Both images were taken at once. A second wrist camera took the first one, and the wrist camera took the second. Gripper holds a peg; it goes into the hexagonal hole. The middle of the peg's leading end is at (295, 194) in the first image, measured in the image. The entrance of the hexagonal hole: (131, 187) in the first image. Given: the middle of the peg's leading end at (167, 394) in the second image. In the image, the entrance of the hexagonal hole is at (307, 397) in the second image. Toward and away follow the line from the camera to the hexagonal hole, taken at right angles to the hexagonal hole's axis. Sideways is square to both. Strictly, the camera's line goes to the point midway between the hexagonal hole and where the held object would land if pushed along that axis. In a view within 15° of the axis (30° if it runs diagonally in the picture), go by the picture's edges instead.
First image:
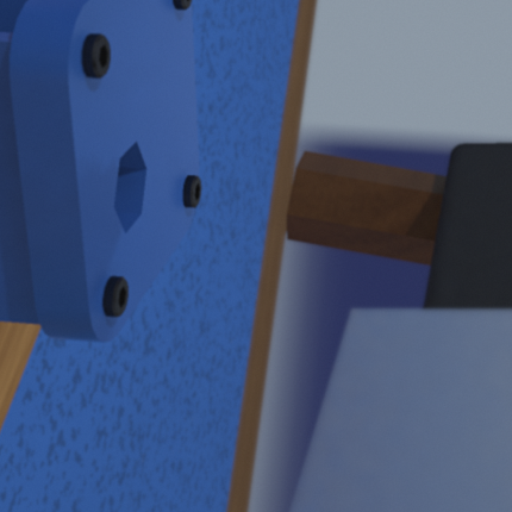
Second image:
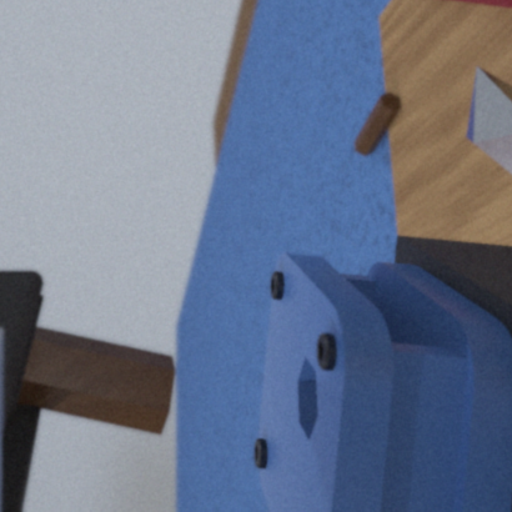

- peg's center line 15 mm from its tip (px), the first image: (430, 219)
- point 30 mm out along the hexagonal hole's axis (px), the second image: (83, 377)
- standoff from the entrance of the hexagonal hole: 19 mm
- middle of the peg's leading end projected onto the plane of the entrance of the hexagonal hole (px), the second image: (308, 407)
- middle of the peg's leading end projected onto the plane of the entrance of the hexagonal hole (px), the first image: (127, 182)

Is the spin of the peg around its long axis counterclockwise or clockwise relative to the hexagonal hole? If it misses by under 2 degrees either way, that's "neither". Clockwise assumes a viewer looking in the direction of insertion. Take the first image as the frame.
neither

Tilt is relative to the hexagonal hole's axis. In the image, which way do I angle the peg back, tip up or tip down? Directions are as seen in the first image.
Tip down

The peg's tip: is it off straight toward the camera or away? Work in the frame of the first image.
Toward, by 3°.

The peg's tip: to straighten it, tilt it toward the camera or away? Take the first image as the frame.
Away, by 3°.

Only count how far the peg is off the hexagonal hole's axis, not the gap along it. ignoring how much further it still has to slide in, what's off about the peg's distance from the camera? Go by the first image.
it's too close

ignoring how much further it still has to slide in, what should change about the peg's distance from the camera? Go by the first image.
make it farther

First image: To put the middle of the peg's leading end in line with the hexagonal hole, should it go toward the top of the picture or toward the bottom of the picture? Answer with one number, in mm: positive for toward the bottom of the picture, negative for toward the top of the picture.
0

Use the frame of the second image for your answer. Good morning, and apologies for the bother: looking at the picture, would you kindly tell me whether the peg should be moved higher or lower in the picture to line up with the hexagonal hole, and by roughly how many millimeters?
Higher, by 1 mm

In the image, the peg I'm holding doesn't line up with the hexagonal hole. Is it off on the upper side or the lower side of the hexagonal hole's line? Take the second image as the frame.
lower

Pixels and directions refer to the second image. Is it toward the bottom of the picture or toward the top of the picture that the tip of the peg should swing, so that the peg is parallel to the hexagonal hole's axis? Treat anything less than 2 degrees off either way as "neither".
up

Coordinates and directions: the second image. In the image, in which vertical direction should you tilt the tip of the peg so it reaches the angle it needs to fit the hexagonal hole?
Up
